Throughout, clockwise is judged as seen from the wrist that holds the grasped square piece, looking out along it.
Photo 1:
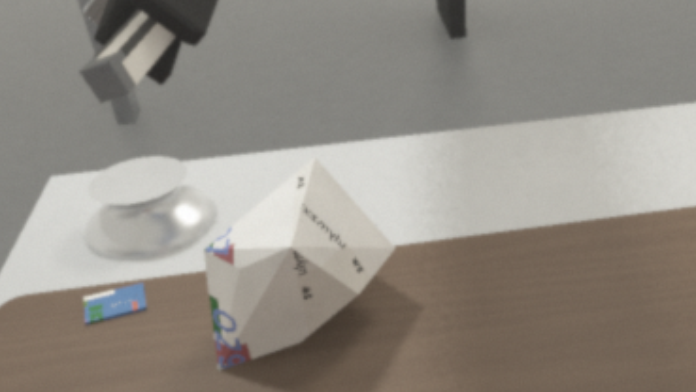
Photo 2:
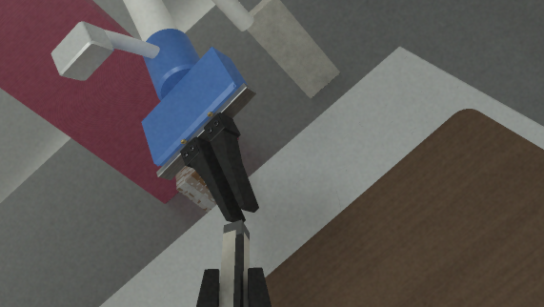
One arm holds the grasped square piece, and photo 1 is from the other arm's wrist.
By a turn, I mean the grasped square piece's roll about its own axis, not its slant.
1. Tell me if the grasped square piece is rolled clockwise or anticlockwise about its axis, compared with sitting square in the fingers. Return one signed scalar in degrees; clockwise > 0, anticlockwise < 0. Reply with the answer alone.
-24
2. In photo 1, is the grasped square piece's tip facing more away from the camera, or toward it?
toward
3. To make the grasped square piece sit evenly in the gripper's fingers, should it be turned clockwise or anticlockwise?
clockwise
